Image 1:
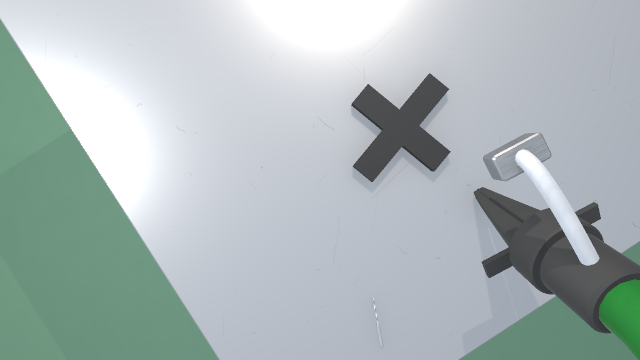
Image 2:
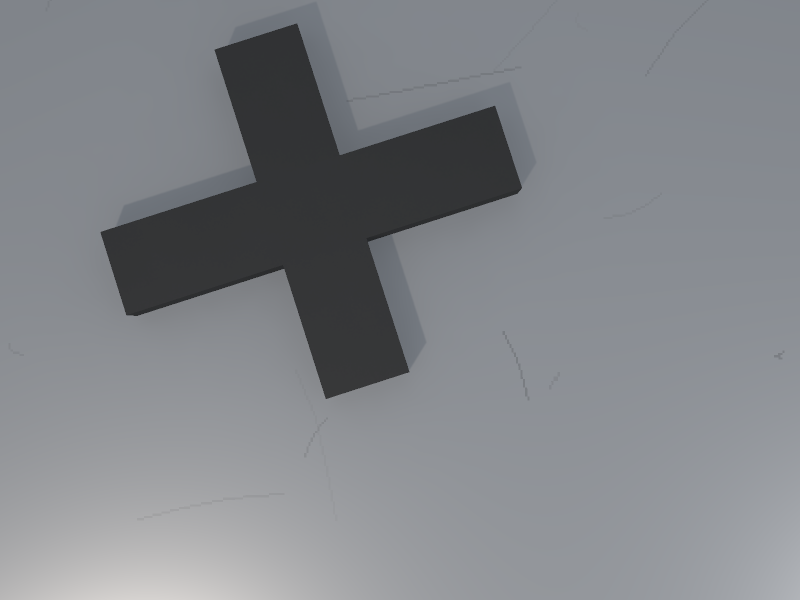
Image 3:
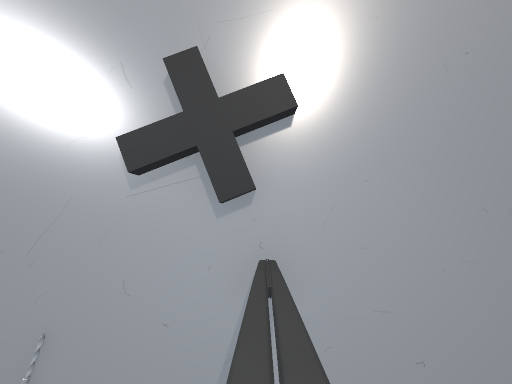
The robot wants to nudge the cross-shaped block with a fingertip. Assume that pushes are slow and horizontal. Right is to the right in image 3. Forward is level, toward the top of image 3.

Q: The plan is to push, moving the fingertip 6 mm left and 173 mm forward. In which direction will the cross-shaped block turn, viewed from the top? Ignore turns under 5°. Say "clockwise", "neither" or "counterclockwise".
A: counterclockwise
